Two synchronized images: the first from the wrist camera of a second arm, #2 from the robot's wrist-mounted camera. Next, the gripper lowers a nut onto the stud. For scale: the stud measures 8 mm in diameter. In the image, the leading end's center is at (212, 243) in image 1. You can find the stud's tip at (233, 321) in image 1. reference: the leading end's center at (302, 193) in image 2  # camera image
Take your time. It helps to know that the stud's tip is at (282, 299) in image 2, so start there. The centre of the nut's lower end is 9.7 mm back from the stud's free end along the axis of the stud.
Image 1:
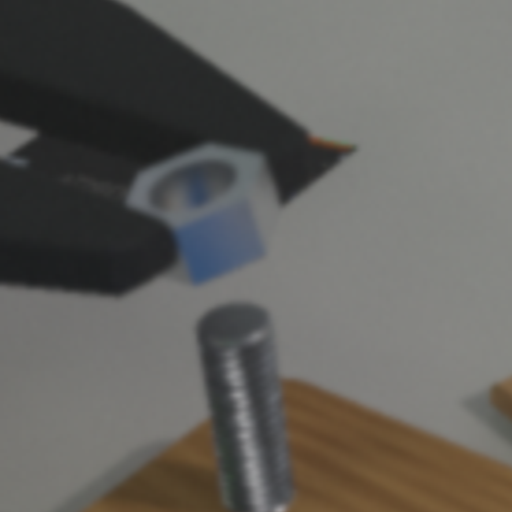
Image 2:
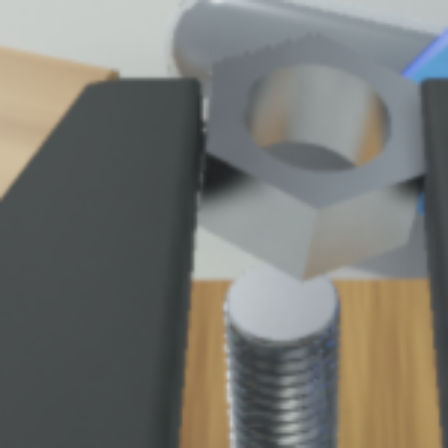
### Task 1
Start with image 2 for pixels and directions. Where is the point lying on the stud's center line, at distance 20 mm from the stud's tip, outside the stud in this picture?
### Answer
(277, 61)

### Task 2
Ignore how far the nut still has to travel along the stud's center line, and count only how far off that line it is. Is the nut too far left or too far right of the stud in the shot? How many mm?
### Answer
Right, 1.4 mm

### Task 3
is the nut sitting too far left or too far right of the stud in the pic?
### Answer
too far right

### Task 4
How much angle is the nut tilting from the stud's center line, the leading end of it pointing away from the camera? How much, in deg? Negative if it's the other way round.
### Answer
5

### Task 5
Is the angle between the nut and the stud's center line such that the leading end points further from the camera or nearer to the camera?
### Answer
further

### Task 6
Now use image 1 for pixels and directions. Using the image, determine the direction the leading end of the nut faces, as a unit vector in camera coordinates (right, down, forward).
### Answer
[0.20, 0.72, 0.67]

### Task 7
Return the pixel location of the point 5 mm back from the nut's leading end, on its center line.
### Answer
(197, 201)

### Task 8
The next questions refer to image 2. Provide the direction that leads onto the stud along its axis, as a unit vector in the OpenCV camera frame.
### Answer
[0.00, 0.73, 0.68]

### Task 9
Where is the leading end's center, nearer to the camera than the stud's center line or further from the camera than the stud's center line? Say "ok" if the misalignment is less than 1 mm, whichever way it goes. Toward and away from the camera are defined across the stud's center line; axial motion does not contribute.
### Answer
ok

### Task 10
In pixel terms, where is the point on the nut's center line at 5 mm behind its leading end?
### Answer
(313, 137)

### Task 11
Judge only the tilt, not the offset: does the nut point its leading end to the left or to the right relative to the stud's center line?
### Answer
left

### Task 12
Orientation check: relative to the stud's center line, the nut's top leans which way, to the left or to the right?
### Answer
right

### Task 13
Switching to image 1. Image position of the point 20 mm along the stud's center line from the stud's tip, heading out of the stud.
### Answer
(209, 142)

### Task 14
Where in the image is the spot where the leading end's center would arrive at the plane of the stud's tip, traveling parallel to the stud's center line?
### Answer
(224, 327)

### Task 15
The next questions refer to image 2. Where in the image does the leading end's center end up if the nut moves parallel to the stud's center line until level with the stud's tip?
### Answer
(302, 300)

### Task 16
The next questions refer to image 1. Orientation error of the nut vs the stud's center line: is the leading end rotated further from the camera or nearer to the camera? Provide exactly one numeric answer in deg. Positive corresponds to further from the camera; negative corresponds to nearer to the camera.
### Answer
1

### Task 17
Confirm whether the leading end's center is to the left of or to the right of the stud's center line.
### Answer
left

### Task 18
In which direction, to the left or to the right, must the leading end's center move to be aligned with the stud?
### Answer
right
